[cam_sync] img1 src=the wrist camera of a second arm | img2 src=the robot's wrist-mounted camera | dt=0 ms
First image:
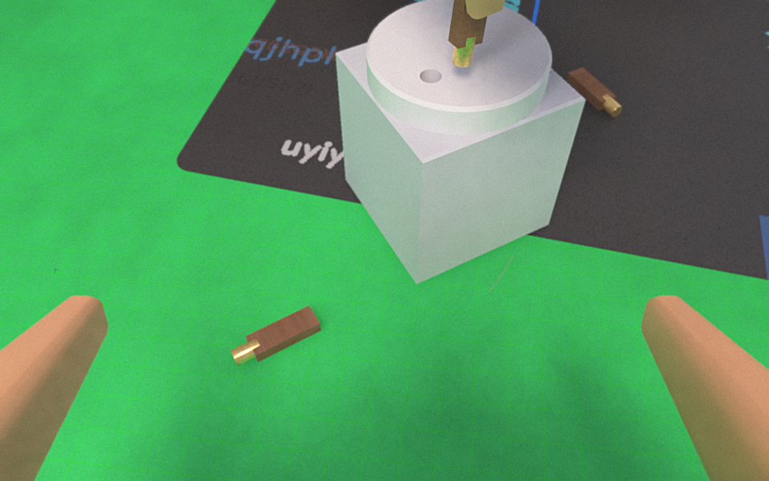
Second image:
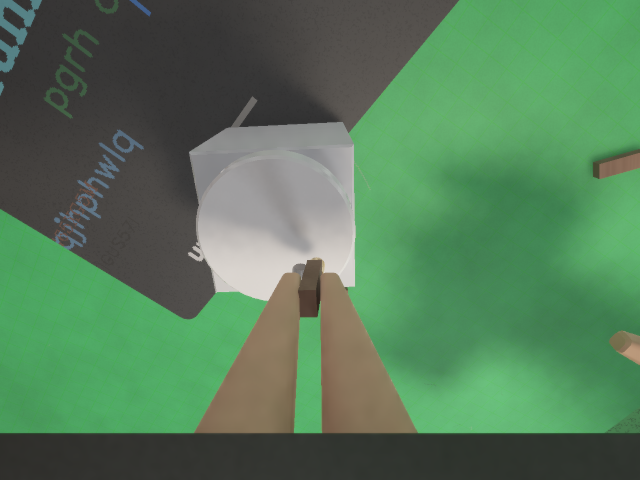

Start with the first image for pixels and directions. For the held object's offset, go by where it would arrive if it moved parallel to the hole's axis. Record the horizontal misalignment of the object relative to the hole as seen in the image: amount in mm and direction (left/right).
9.6 mm right
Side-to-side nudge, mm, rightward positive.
-9.6 mm
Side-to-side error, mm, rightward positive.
9.6 mm
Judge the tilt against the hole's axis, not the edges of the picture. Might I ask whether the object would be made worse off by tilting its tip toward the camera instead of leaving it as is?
Yes
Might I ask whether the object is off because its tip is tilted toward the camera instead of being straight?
Yes
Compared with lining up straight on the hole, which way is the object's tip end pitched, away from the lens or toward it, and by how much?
Toward the lens, 7.8°
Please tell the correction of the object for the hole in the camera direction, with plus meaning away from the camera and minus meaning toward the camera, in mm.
+2.1 mm
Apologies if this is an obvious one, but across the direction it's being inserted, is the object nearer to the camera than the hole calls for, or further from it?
nearer
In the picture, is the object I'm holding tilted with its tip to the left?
Yes
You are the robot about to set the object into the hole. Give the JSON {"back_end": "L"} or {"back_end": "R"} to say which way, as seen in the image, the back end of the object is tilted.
{"back_end": "R"}
